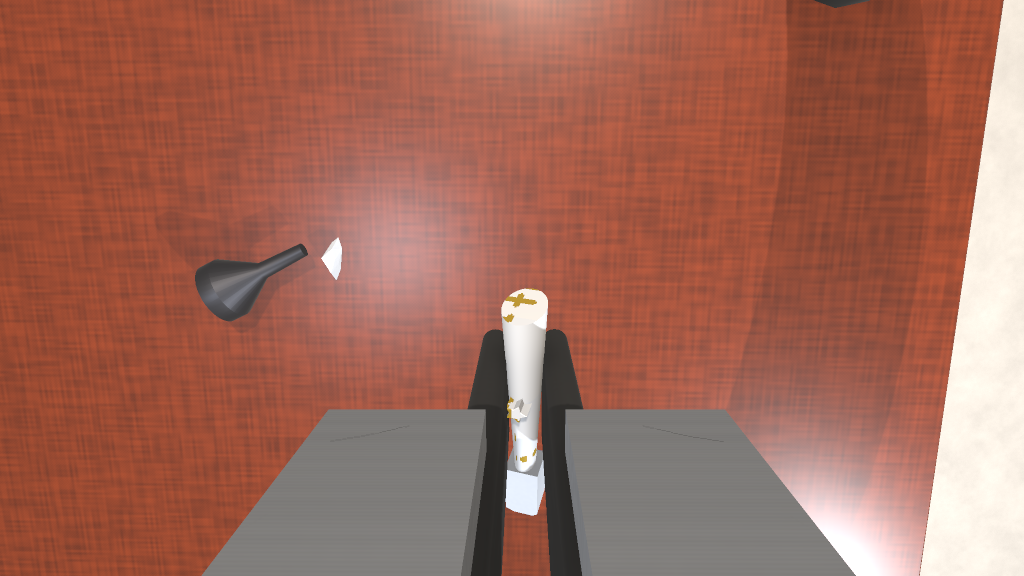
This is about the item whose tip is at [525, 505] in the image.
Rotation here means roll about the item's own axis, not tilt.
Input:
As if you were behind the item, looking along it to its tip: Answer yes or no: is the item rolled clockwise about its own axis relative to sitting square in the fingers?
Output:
yes
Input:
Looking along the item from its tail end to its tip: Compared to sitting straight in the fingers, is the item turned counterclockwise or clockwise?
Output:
clockwise
